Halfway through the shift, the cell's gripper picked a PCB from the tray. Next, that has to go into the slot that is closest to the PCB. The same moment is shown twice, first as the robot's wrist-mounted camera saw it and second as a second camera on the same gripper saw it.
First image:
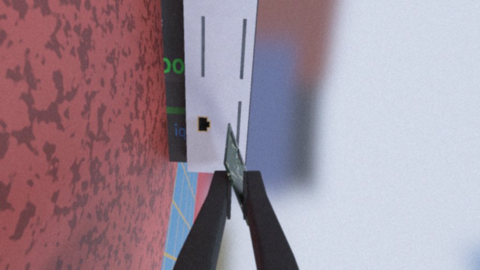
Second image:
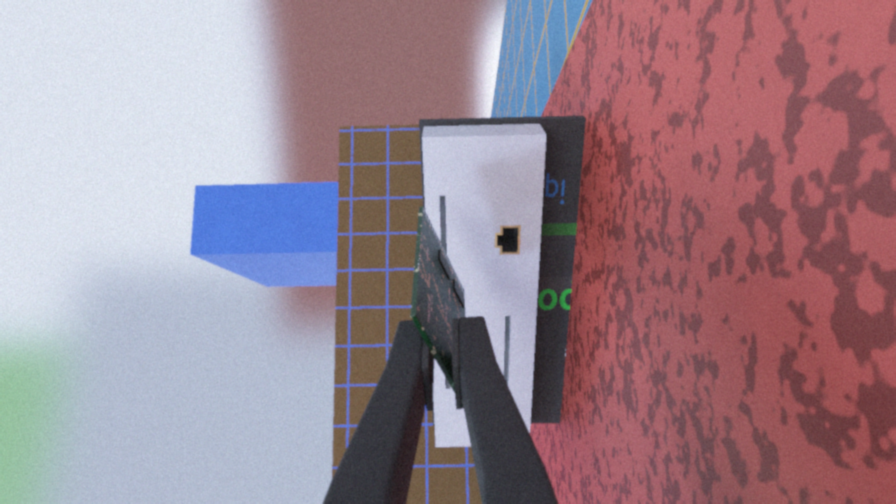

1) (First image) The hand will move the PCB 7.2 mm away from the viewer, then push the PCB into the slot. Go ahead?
Not yet. That move goes the wrong way. Tilt the PCB's back end 5° away from the viewer, pivoting on its leading end. Twist it 21° clockwise, as seen from its back end. Move the PCB 7.2 mm toward the viewer. Then push it straight in.

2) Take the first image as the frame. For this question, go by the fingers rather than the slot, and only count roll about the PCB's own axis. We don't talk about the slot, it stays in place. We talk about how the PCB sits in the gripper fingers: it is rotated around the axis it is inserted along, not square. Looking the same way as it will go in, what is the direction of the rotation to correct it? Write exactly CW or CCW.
CW

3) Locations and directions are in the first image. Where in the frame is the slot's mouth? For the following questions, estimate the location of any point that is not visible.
(238,126)

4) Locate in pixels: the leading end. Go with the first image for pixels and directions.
(237,148)

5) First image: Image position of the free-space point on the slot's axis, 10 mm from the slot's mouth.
(238,131)

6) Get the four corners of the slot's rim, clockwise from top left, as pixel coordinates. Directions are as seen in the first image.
(238,101), (241,101), (238,149), (235,149)

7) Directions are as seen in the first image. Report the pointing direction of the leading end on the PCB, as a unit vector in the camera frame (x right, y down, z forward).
[0.00, -0.36, 0.93]

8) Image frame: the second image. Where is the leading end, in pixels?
(442,250)

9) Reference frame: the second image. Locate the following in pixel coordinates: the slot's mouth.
(443,241)

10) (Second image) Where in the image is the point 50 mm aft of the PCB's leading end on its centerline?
(442,333)

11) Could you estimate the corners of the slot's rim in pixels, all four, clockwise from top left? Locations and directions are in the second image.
(439,195), (445,195), (447,284), (442,284)

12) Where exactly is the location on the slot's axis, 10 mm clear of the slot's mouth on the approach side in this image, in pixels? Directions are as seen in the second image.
(443,251)

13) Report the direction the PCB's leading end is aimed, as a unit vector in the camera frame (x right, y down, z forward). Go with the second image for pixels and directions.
[-0.01, -0.52, 0.85]

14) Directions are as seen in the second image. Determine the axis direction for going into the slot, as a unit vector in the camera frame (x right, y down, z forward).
[0.00, -0.44, 0.90]

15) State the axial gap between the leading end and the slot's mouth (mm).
23.3 mm

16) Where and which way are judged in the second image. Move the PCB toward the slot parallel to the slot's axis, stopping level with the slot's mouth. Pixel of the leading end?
(443,226)

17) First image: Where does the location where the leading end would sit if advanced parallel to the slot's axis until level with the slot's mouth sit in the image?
(238,134)
